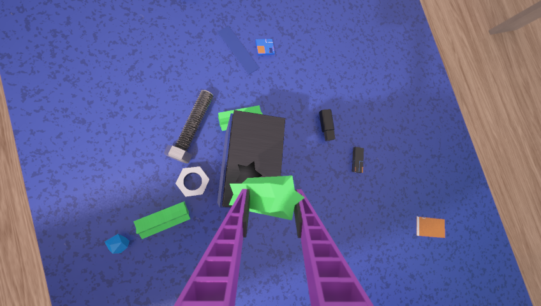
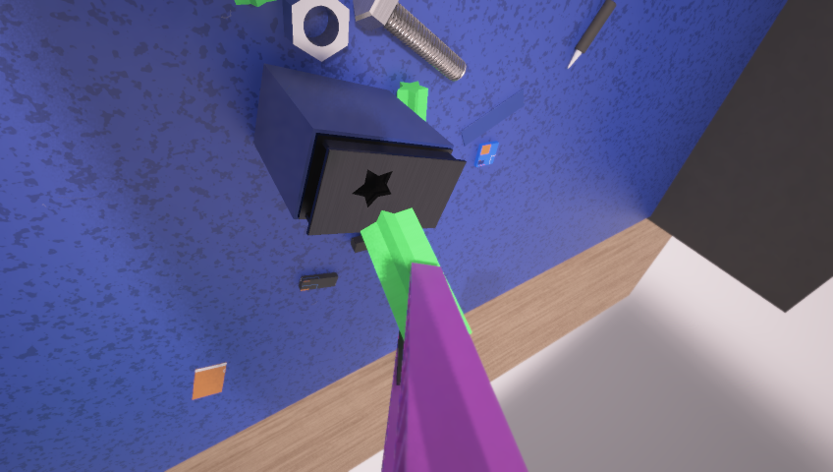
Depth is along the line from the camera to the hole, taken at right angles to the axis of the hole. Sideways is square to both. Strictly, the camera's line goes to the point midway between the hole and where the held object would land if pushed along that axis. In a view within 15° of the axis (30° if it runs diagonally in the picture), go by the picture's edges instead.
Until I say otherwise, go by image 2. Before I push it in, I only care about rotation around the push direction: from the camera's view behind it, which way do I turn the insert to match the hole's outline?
Clockwise

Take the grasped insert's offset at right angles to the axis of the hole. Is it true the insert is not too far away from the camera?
Yes

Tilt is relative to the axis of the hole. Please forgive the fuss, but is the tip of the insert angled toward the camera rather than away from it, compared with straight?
Yes

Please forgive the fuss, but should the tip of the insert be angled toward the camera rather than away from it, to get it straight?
No

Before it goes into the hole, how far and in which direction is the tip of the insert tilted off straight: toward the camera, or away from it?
12° toward the camera

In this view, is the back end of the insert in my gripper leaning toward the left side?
Yes

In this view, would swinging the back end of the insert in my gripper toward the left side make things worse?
Yes

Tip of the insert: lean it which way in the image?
Left

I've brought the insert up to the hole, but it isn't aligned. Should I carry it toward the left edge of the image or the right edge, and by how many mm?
The right edge, 6.2 mm
